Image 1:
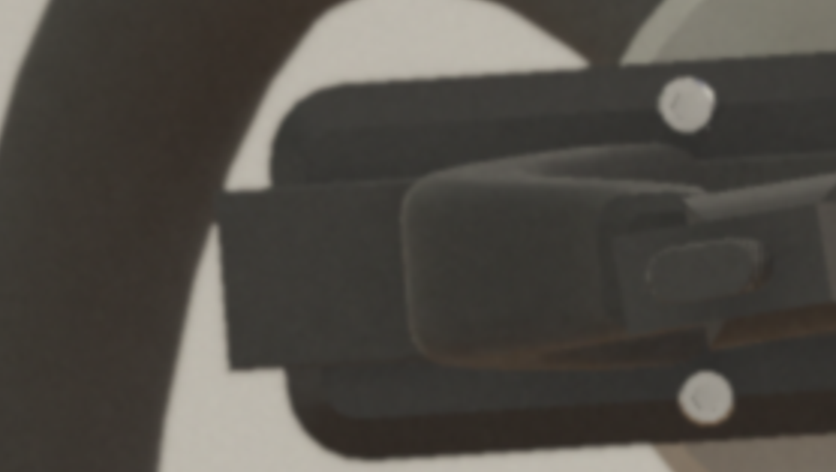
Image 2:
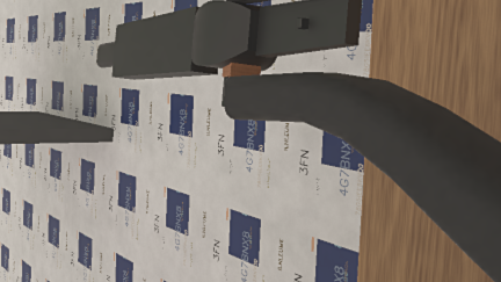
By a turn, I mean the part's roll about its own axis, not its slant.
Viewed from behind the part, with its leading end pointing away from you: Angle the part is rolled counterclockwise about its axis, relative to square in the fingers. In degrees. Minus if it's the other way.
-6

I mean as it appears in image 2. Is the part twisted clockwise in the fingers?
Yes

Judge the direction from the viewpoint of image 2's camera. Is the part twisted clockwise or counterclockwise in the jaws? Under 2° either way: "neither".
Clockwise

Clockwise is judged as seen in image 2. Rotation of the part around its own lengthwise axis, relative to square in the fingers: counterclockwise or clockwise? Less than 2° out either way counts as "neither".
Clockwise
